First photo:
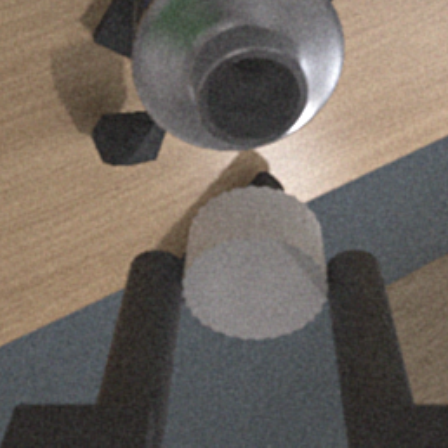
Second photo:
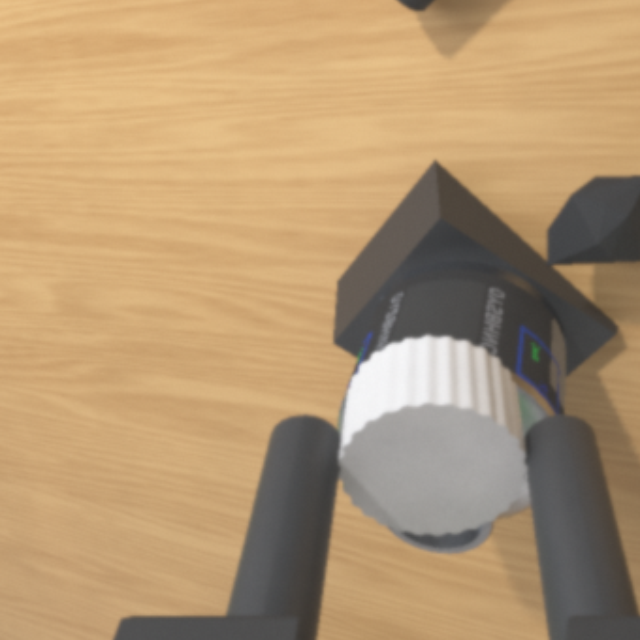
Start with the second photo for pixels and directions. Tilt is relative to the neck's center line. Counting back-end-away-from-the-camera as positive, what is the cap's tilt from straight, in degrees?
-3 degrees
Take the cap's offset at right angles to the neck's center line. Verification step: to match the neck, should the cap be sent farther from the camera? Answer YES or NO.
YES
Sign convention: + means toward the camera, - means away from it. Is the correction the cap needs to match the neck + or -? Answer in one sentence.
The correction is -.
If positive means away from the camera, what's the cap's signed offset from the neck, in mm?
-39.0 mm
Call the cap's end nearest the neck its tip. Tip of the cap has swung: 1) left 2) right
1
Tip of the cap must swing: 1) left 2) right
2
